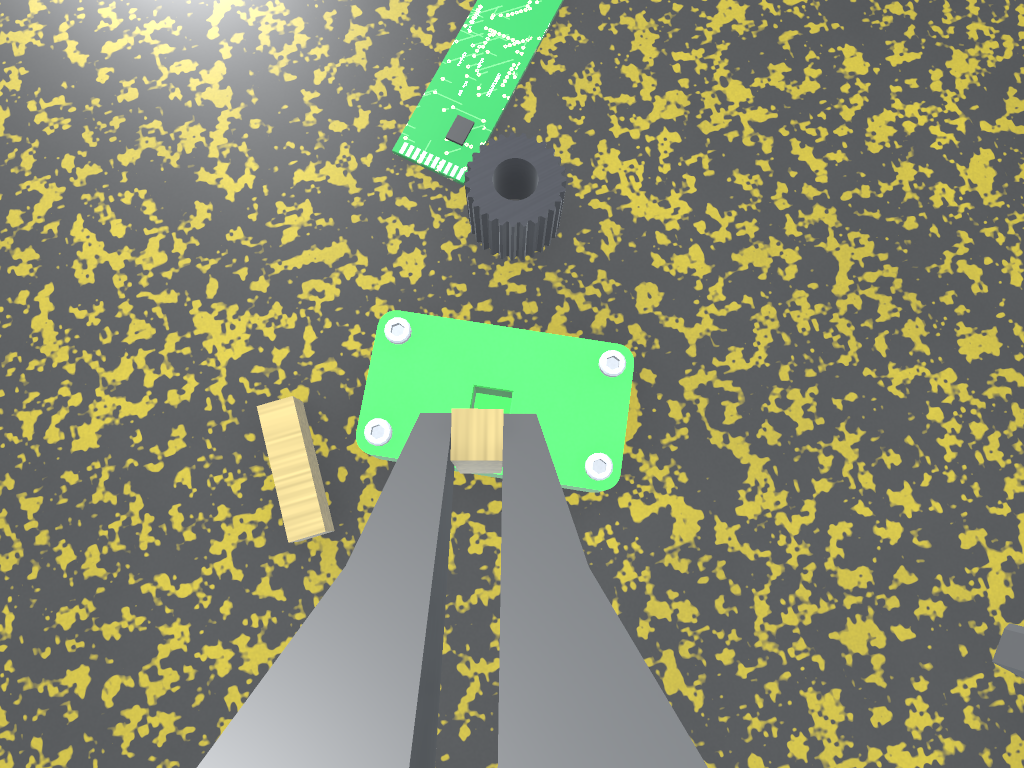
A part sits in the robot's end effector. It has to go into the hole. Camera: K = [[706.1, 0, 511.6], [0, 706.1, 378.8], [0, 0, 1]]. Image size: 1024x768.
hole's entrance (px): [490, 408]
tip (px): [481, 452]
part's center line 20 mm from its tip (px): [479, 443]
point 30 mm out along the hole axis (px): [487, 384]
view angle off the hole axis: 9 deg
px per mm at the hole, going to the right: 4.1
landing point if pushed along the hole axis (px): [482, 457]
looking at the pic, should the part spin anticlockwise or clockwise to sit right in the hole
clockwise
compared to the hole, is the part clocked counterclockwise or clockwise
counterclockwise
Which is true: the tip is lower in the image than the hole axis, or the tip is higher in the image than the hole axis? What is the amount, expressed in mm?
lower, 12.1 mm
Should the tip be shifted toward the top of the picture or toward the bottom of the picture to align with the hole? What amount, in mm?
up, 12.1 mm
